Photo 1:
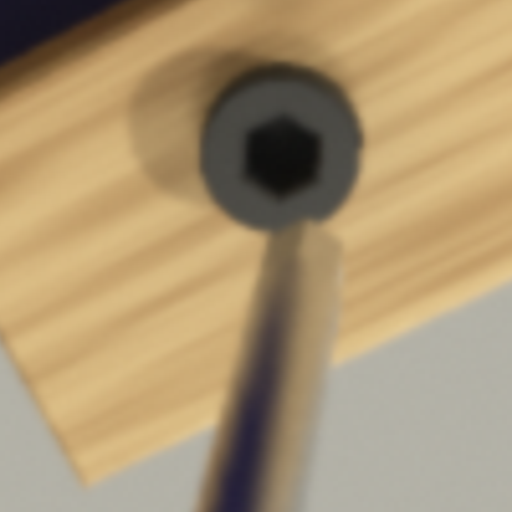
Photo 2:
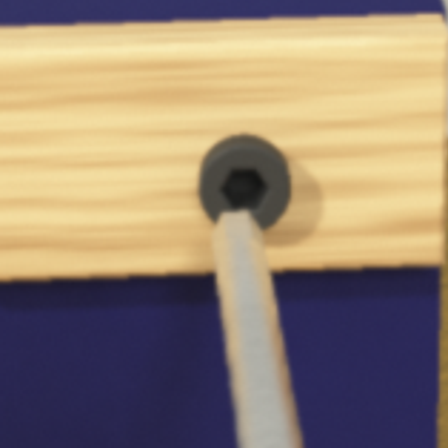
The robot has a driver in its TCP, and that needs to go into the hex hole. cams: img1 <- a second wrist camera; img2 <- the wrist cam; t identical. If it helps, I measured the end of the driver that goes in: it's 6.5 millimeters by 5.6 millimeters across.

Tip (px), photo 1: [305, 259]
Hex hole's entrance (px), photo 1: [279, 156]
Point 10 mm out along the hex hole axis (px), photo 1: [276, 188]
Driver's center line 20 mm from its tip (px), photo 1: [286, 346]
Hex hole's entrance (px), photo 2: [245, 191]
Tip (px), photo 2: [236, 231]
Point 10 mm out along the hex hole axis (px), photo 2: [246, 217]
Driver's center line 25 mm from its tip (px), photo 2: [249, 311]
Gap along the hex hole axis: 22.7 mm
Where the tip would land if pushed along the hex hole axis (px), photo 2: [234, 171]
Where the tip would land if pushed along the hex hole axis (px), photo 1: [311, 180]

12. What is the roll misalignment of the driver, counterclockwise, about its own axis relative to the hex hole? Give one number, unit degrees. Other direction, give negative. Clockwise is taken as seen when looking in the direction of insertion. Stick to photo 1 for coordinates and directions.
0.0

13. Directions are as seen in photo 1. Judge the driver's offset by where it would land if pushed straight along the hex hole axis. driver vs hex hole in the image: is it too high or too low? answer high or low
low

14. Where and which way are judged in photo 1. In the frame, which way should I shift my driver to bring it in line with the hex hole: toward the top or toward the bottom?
top

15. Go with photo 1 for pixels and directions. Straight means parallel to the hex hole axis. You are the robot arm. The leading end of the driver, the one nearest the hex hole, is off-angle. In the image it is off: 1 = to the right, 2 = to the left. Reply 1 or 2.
1

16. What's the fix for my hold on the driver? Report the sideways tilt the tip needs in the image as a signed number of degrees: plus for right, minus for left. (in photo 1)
-2.4°

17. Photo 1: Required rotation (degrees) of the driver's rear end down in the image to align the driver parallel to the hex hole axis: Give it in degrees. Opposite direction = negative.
-1.2

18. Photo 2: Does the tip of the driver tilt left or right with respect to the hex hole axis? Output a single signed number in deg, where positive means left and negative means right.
+2.7
